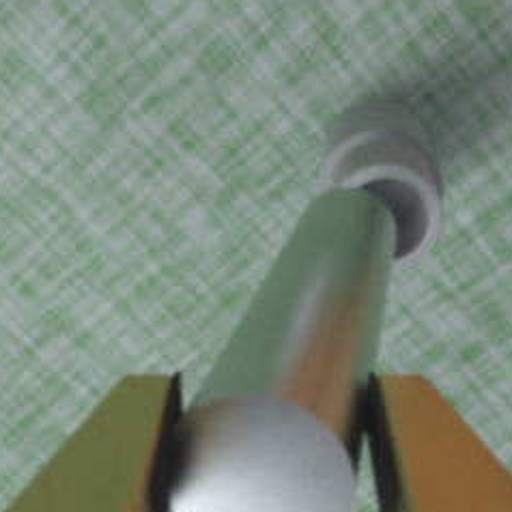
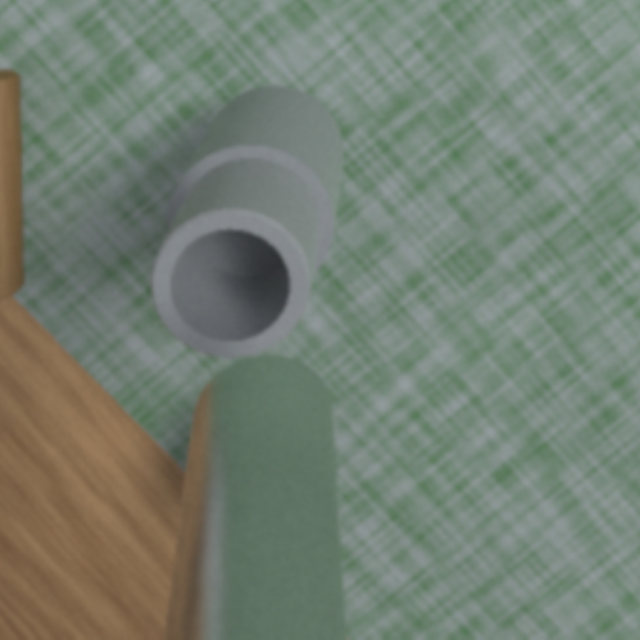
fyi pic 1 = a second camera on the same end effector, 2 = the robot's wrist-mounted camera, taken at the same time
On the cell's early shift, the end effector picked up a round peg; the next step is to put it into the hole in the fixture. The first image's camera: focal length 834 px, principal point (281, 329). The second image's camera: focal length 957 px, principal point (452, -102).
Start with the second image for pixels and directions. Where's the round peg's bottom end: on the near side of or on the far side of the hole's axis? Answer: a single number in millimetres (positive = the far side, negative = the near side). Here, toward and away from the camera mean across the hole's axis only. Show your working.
The second image: tip at (263, 416), hole at (230, 285)
The first image: tip at (346, 235), hole at (384, 220)
Let g be the gap along the axis, d the offset away from the second image's camera, and s the offset to the right in the second image
s ≈ 8.1 mm
In the second image it looks 12.2 mm out along the axis: 0.5 g + 0.87 d - 0.05 s = 12.2
In the first image it looks 1.3 mm out along the axis: 0.32 g - 0.85 d - 0.41 s = 1.3
Solving: g = 20.9 mm, d = 2.4 mm
Final answer: +2.4
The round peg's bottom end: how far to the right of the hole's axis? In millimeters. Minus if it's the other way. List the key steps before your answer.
Tip at (263, 416), hole at (230, 285)
Gap along the axis ≈ 20.8 mm
Pushed straight in, it lands at (284, 315)
Its miss has a component of 60.1 px right
Scale that way ≈ 7.42 px/mm
Offset = 60.1 / 7.42 = 8.1 mm
Final answer: +8.1
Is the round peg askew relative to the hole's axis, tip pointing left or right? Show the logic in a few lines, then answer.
Tip at (263, 416)
20 mm back along its center line: (258, 566)
If it were straight, that would be at (234, 556)
The difference has a component of 26.2 px right
At about 10.65 px/mm, that's 26.2 / 10.65 = 2.5 mm
Its back end leans asin(2.5 / 20) = 7° that way, so its tip points left
Final answer: Left
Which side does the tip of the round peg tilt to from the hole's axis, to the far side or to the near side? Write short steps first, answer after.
If it were straight, the round peg would be seen about 36° from end-on
It's seen about 39° from end-on
Its back end leans 39 - 36 = 3° to the far side, so its tip points to the near side
Final answer: Near side
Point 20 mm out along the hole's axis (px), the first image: (391, 260)
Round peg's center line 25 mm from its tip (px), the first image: (328, 287)
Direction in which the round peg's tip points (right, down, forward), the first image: [0.17, -0.37, 0.91]
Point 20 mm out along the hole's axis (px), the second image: (200, 376)
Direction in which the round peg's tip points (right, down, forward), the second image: [-0.17, -0.18, 0.97]
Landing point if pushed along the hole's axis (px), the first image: (345, 196)
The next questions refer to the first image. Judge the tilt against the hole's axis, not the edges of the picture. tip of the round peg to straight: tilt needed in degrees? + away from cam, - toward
-5°
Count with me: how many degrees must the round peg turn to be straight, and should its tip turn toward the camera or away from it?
5 degrees, toward the camera.
